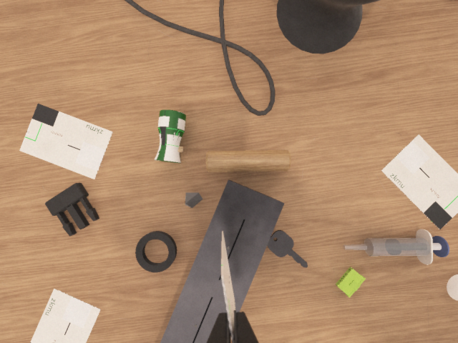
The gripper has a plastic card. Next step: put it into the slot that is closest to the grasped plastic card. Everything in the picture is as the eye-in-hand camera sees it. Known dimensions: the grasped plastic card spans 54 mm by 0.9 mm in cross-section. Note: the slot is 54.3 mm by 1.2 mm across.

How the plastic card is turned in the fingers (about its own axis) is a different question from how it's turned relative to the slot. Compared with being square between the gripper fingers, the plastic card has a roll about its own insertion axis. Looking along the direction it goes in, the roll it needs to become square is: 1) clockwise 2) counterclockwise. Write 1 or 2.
1
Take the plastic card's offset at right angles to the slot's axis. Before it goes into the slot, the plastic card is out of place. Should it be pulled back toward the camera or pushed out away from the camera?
Pulled back
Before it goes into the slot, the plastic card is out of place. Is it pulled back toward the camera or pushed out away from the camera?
Pushed out
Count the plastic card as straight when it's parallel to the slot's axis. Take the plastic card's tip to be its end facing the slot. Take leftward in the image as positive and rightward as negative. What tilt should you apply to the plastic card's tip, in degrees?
-2°
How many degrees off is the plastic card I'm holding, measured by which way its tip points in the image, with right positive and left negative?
-2°
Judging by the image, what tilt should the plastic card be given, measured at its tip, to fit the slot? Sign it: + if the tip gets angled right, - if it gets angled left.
2°
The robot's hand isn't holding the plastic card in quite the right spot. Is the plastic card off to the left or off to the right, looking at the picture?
It's off to the left.
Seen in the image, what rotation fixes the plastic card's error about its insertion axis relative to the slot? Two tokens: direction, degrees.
clockwise 32
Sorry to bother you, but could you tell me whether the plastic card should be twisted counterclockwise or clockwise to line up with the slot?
Clockwise
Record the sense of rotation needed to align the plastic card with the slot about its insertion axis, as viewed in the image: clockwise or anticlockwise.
clockwise
